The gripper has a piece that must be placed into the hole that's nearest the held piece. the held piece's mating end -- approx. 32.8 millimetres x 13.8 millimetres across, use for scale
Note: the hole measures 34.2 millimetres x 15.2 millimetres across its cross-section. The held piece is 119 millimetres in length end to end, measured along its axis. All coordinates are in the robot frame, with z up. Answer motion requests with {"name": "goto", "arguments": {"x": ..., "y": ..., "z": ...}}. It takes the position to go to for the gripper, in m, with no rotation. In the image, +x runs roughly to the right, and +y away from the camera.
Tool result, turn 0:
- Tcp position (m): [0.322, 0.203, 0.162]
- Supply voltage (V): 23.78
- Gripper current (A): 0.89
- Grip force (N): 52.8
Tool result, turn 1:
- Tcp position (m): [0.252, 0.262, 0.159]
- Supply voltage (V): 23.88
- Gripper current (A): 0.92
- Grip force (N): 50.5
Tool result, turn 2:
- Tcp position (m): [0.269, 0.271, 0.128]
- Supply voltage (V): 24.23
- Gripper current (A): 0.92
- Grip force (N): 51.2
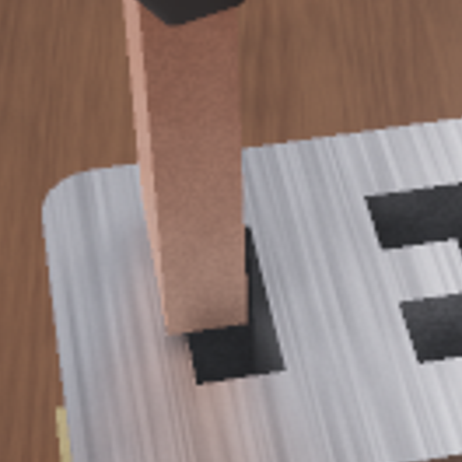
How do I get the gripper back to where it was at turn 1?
{"name": "goto", "arguments": {"x": 0.252, "y": 0.262, "z": 0.159}}

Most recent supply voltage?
24.23 V

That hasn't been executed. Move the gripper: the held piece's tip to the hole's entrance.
{"name": "goto", "arguments": {"x": 0.274, "y": 0.263, "z": 0.126}}
